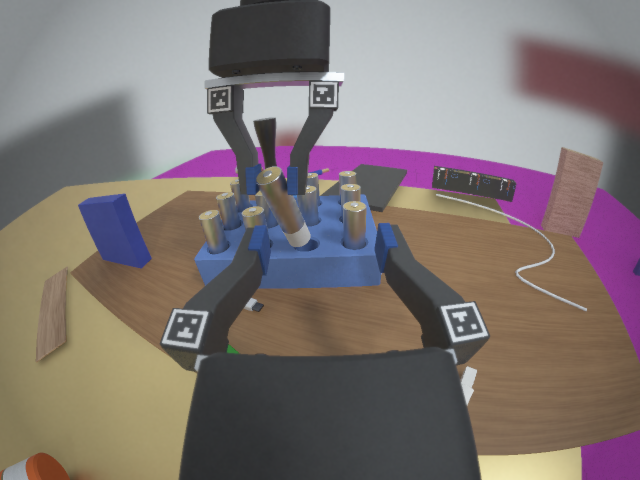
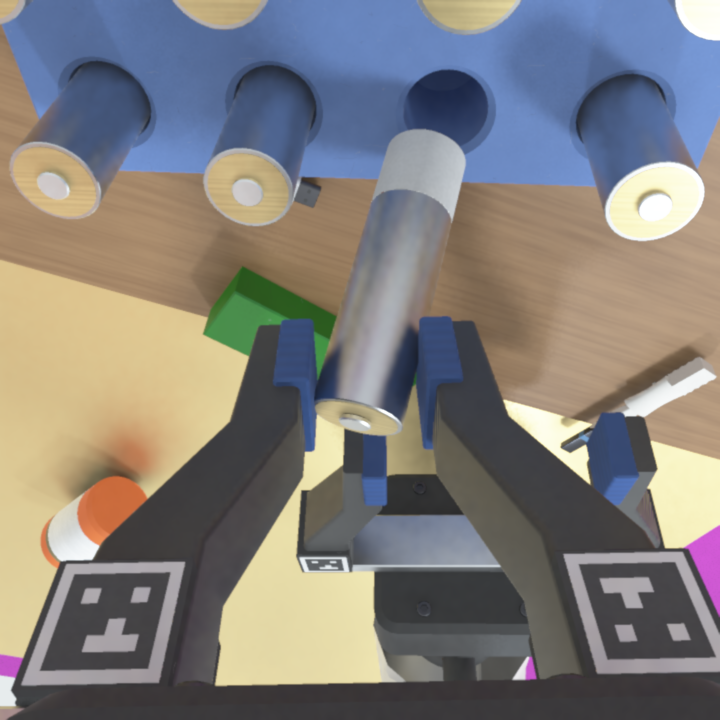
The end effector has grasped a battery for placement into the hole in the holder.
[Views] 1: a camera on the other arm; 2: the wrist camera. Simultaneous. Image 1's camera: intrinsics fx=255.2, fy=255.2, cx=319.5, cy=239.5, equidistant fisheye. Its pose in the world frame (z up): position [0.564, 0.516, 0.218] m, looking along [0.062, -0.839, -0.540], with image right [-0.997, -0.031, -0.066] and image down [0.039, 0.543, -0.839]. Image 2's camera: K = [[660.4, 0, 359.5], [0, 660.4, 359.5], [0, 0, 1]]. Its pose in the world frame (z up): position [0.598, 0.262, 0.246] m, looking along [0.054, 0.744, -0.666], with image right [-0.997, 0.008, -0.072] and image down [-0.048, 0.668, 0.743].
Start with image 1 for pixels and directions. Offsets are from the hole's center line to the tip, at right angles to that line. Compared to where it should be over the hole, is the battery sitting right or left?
left
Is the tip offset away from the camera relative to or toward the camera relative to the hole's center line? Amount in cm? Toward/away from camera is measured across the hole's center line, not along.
toward, 0.5 cm
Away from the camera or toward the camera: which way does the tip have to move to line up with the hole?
away
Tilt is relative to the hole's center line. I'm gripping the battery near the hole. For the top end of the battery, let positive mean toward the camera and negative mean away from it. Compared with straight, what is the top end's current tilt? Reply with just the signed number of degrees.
17
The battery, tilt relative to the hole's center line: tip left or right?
right
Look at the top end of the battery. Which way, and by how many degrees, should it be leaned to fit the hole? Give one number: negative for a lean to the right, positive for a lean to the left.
-13°
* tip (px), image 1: (299, 238)
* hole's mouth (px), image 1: (306, 243)
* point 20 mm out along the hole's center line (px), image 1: (303, 222)
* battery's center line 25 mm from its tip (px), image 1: (289, 217)
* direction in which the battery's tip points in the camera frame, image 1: [0.25, 0.61, 0.75]
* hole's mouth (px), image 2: (445, 114)
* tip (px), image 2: (426, 157)
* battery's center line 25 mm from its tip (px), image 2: (402, 247)
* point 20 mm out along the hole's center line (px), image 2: (446, 161)
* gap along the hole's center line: 0.9 cm
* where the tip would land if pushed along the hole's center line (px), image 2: (426, 136)
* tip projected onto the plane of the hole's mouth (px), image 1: (300, 247)
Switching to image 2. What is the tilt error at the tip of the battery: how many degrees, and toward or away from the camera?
17° toward the camera
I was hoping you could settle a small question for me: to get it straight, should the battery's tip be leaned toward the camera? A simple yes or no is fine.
No
